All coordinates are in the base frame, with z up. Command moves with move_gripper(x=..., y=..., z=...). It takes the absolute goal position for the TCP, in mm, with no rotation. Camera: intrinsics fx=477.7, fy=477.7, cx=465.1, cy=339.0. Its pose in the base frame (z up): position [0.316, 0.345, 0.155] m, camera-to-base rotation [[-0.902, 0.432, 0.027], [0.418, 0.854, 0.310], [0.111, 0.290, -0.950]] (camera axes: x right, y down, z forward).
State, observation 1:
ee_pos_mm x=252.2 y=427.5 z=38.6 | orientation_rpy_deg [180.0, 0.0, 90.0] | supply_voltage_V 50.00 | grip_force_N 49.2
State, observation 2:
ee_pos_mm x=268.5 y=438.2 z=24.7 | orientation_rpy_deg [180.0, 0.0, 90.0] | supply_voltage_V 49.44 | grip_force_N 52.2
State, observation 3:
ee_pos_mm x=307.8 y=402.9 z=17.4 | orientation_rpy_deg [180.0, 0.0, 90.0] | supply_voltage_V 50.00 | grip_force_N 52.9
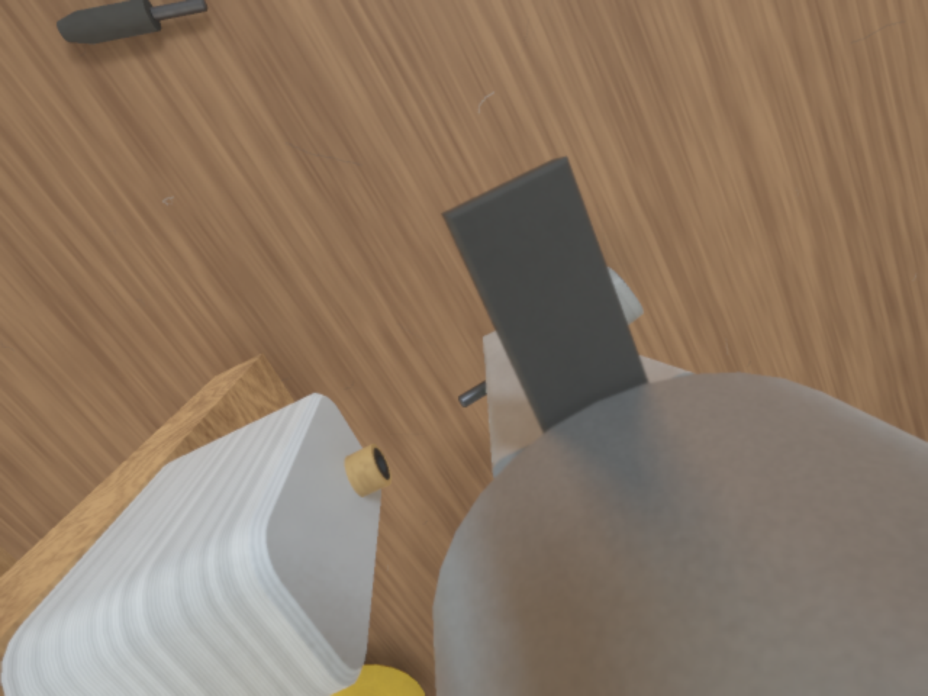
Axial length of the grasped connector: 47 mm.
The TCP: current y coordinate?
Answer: 402.9
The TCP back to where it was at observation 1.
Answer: move_gripper(x=252.2, y=427.5, z=38.6)
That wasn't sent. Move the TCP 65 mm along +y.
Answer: move_gripper(x=307.8, y=467.9, z=17.4)
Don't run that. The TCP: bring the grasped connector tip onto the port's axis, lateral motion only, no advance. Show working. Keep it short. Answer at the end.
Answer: Now at x=307.8 y=402.9 z=17.4
Move by x=0.0 y=-4.1 z=21.5
x: 307.8 + 0.0 = 307.8
y: 402.9 - 4.1 = 398.8
z: 17.4 + 21.5 = 38.9
Answer: move_gripper(x=307.8, y=398.8, z=38.9)
